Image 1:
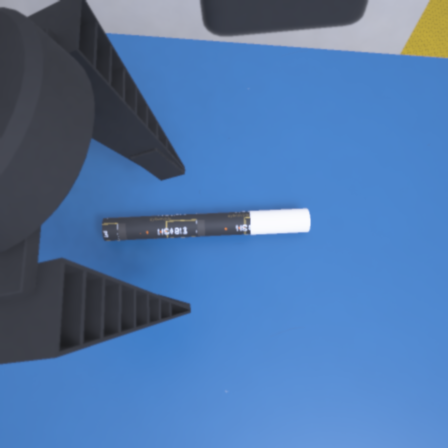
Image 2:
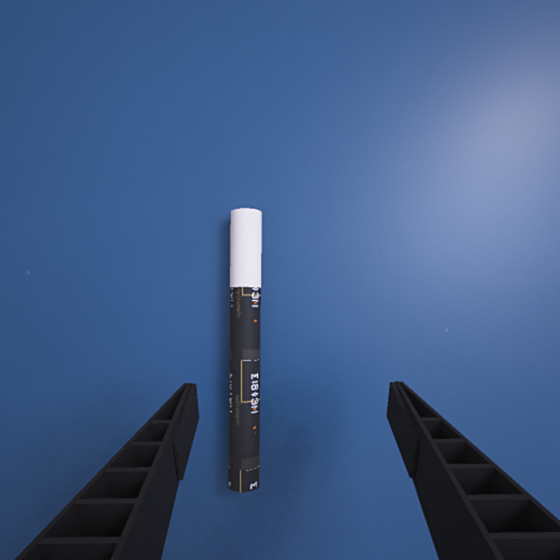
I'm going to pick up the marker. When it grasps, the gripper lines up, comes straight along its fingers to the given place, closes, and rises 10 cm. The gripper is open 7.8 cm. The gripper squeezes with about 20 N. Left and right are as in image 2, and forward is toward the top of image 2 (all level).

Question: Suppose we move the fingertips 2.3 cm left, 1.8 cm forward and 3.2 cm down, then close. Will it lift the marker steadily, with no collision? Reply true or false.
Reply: false
